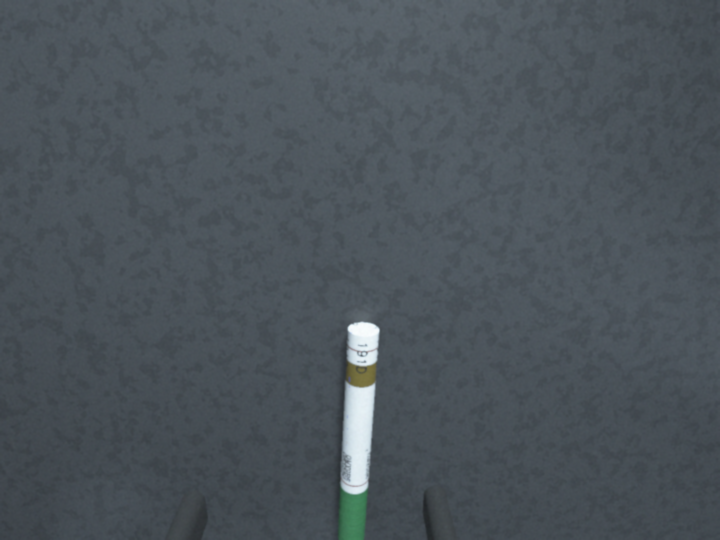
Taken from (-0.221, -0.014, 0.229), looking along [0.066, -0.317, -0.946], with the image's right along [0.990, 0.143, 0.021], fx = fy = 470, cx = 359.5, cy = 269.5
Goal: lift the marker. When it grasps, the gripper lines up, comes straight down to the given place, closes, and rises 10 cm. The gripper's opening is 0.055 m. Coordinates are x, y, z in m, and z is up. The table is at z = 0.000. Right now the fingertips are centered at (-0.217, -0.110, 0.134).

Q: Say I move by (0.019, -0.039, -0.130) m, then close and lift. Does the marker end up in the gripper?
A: Yes

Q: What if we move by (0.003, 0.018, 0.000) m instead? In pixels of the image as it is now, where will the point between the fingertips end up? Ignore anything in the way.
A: (335, 446)

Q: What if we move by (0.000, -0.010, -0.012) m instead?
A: (314, 495)
